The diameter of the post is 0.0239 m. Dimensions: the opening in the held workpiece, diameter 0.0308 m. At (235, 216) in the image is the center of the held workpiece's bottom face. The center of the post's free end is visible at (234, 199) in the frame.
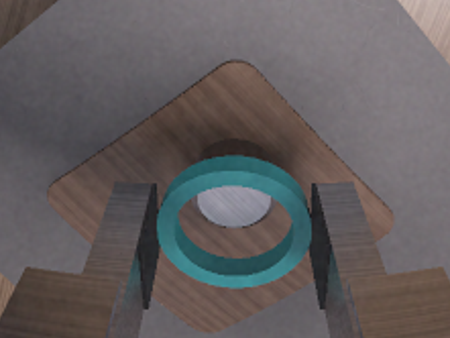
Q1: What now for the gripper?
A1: Move the held workpiece 3.7 mm toward the camera. Then slide it straight on.
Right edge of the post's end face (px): (270, 199)
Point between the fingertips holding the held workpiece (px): (234, 217)
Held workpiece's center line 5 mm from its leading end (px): (234, 226)
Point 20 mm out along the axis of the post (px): (233, 243)
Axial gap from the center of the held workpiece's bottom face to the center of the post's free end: 3.0 mm
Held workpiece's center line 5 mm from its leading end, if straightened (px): (234, 226)
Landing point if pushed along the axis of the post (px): (235, 210)
